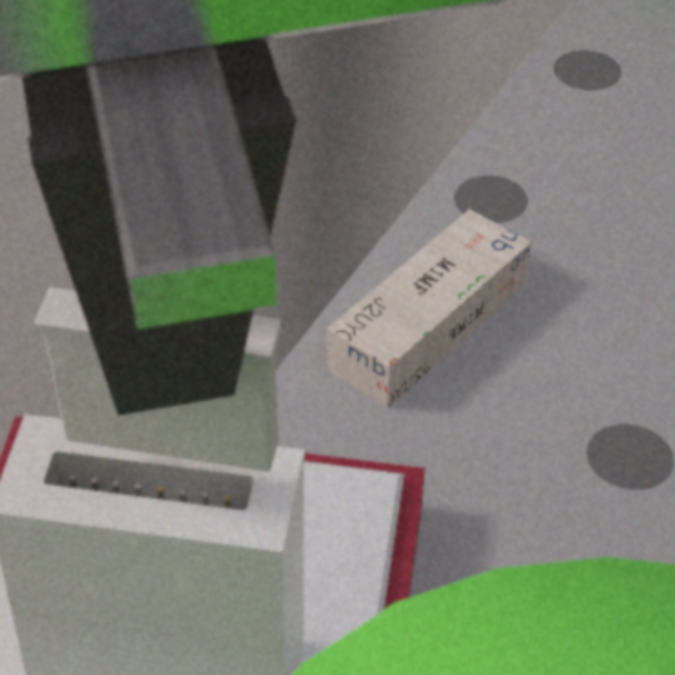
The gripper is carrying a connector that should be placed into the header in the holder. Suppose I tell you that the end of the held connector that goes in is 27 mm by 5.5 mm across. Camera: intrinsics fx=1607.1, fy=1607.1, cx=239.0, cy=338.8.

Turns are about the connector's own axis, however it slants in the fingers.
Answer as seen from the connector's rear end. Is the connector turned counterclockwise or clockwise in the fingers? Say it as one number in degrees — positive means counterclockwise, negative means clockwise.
-24
